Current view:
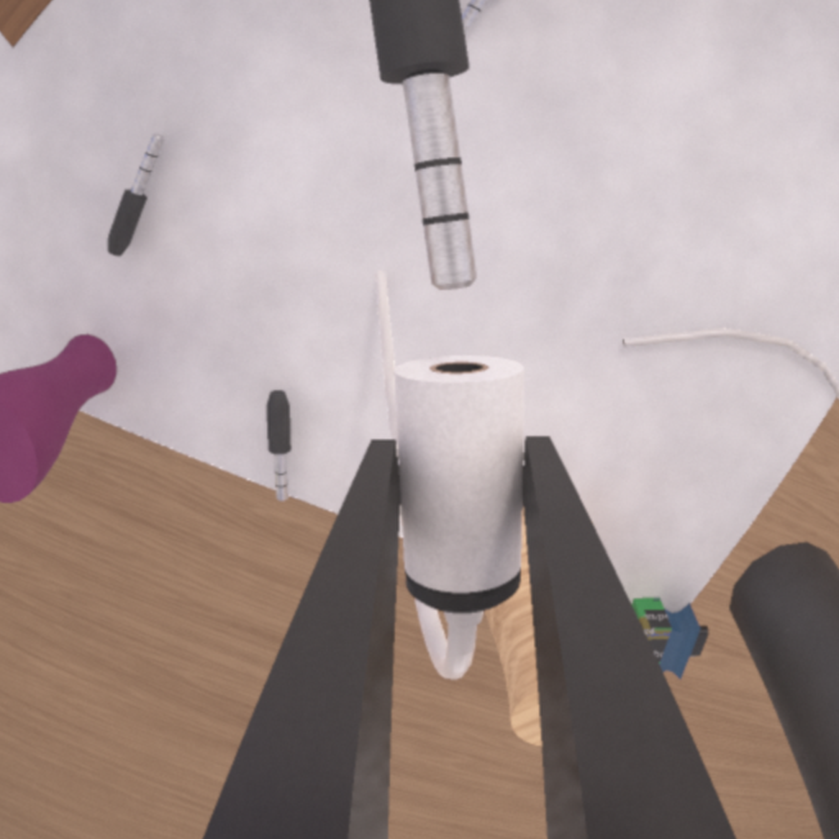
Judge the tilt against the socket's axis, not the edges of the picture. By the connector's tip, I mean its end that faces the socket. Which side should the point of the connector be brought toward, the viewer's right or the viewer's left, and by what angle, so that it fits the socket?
The viewer's left, 6°

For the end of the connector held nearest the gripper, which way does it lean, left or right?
left

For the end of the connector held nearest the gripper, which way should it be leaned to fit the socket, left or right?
right
